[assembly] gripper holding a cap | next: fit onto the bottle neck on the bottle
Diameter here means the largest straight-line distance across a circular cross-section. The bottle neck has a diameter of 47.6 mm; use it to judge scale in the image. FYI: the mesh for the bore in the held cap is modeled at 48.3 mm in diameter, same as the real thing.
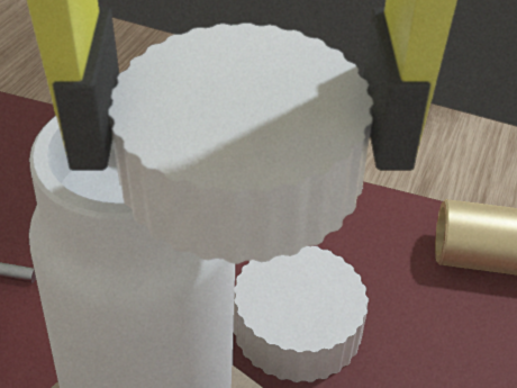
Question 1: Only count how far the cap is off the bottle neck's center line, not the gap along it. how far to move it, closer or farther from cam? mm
farther, 21.3 mm
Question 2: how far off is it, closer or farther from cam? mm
closer, 21.3 mm
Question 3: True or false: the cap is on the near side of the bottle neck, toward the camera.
True
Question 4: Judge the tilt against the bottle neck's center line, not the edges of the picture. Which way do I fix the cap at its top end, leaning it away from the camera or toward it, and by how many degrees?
Away from the camera, 2°
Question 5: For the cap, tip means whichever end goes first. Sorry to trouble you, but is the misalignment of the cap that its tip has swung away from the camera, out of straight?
Yes
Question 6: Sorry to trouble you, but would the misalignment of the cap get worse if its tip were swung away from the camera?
Yes
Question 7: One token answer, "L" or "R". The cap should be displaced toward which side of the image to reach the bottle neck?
L
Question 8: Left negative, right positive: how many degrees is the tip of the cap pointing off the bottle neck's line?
2°
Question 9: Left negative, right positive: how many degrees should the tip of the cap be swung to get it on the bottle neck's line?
-2°
